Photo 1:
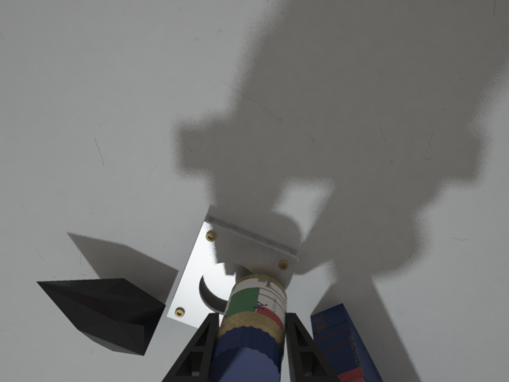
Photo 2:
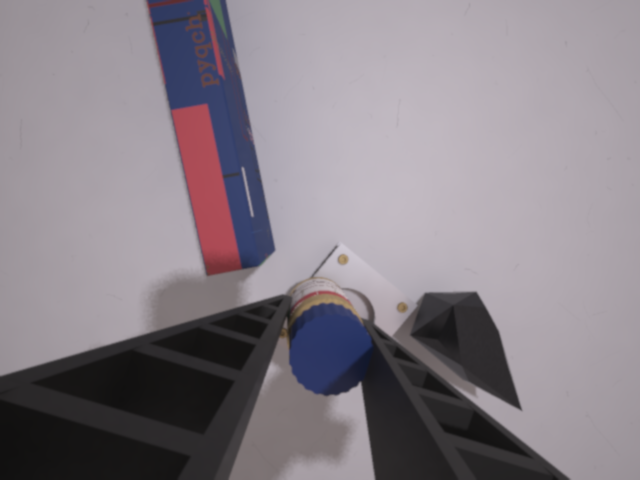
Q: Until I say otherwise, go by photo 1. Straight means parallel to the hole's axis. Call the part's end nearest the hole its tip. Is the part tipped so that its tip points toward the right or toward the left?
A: Its tip points toward the right.
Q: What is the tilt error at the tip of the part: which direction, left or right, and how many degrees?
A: Right, 3.6°
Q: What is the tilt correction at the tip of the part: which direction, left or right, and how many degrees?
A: Left, 3.6°
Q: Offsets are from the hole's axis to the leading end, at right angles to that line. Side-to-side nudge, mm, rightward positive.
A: -15.2 mm
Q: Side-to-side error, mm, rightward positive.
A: 15.2 mm
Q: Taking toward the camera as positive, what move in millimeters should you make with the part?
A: 1.1 mm
